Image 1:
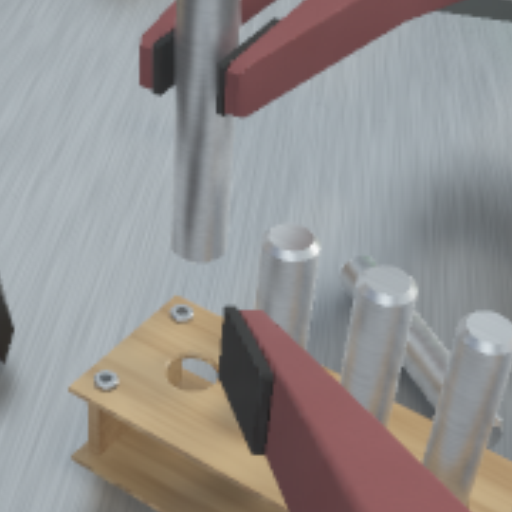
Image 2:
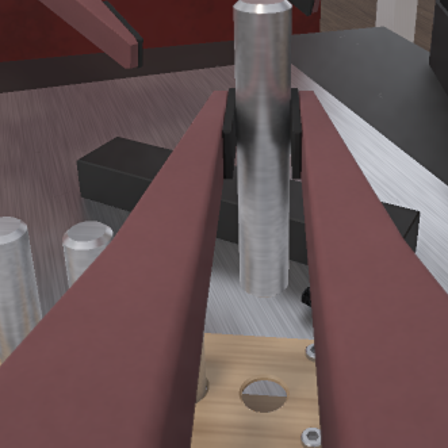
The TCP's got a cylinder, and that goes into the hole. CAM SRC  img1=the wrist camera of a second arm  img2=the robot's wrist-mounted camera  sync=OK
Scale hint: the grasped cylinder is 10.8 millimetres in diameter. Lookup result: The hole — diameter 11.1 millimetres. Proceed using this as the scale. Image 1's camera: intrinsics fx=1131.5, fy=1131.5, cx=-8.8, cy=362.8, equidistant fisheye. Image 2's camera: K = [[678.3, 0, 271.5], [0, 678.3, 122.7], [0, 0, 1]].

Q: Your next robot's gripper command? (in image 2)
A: It's lined up and straight, so guide it straight in.
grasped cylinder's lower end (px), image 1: (198, 250)
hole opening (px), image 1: (192, 371)
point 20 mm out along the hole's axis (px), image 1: (196, 297)
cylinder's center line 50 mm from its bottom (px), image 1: (208, 13)
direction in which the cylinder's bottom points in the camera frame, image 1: [0.07, 0.73, 0.68]
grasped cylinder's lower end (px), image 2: (264, 285)
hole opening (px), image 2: (264, 392)
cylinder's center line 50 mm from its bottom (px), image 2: (263, 75)
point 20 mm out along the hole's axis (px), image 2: (264, 327)
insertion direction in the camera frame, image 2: [-0.01, 0.91, 0.41]
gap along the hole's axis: 32 mm
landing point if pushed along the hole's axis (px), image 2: (263, 392)
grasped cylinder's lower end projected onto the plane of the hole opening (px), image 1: (192, 371)
